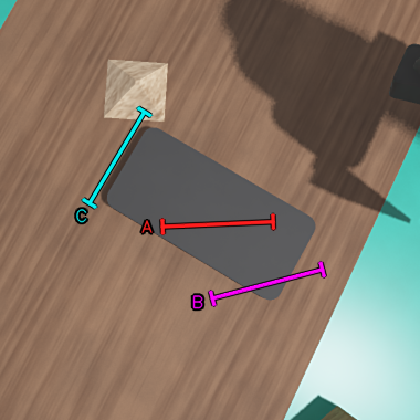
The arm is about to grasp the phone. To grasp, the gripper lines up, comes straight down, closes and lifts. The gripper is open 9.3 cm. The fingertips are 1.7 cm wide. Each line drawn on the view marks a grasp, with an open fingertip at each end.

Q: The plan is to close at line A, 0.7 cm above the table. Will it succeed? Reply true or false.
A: false
